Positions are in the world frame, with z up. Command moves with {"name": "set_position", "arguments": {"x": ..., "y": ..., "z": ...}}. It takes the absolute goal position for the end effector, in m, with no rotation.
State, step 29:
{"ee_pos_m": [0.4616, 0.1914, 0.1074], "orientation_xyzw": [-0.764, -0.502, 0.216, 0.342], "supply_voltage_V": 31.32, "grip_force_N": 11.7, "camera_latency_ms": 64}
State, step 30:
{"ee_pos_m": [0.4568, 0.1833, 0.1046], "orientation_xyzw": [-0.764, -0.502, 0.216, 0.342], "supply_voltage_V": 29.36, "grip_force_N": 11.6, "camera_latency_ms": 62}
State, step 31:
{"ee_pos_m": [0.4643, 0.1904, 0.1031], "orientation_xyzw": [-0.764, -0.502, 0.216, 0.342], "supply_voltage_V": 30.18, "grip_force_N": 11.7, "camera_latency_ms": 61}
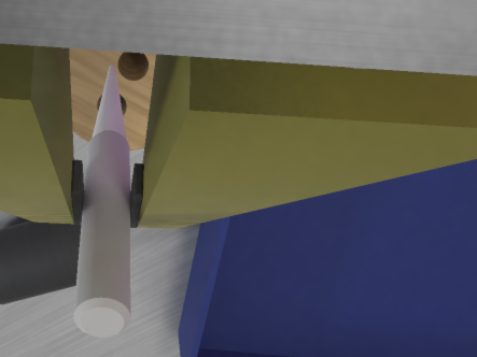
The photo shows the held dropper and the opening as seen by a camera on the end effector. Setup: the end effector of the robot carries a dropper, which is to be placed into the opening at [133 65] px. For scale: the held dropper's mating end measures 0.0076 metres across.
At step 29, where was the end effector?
[0.4616, 0.1914, 0.1074]
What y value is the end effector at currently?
0.1904 m
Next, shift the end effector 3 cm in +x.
{"name": "set_position", "arguments": {"x": 0.4943, "y": 0.1904, "z": 0.1031}}
